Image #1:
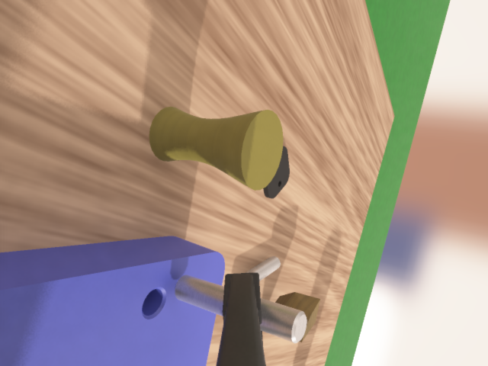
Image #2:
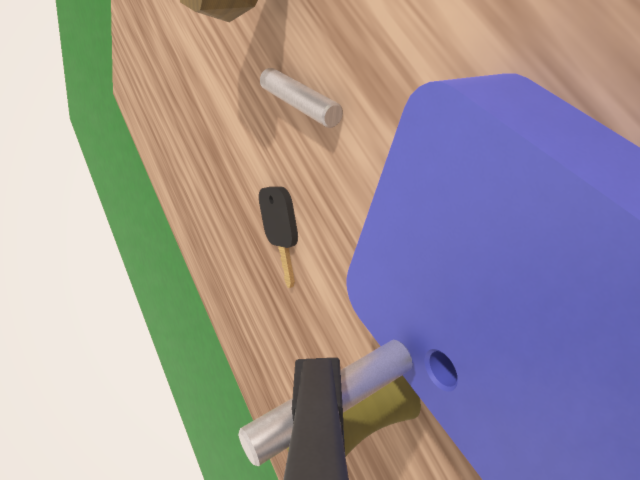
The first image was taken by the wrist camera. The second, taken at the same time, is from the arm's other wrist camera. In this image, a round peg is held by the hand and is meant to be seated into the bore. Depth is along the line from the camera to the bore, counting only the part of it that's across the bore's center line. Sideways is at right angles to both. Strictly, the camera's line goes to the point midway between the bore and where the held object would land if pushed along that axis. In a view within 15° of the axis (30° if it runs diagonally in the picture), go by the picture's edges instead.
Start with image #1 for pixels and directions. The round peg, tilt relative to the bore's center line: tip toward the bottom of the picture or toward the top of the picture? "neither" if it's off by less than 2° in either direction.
Down
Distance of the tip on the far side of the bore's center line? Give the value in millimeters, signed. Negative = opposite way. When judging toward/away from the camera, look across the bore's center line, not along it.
6.5
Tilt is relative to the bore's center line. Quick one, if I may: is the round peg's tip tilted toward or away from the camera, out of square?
Away
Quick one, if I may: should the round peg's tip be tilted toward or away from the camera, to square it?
Toward
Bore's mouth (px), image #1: x=154, y=303
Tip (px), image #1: x=182, y=286
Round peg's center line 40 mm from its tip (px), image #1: x=283, y=321
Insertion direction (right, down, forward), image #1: [-0.83, -0.19, 0.52]
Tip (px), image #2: x=402, y=354
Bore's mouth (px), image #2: x=440, y=370
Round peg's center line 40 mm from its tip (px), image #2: x=269, y=435
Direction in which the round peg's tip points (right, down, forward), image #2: [0.82, -0.34, 0.46]
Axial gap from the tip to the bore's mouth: 2.7 mm
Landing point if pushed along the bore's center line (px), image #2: x=410, y=350
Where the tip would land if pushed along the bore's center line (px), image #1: x=176, y=284
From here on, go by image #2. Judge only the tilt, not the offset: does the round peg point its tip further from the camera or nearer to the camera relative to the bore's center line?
Nearer
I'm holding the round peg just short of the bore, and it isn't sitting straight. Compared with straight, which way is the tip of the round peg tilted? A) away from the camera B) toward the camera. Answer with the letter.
B
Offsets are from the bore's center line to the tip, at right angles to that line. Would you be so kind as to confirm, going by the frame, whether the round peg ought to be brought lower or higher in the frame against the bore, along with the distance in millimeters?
Lower, 7.7 mm
